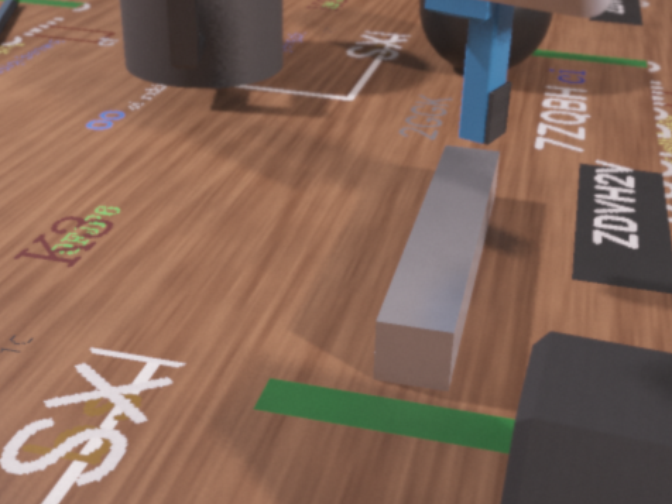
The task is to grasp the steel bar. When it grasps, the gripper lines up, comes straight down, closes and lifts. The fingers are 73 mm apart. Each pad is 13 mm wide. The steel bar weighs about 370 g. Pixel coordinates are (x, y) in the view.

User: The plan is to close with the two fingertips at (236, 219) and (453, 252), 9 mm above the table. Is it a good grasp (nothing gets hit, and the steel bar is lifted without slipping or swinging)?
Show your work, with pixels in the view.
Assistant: Way in: a finger hits the steel bar at (463, 218).
Answer: No
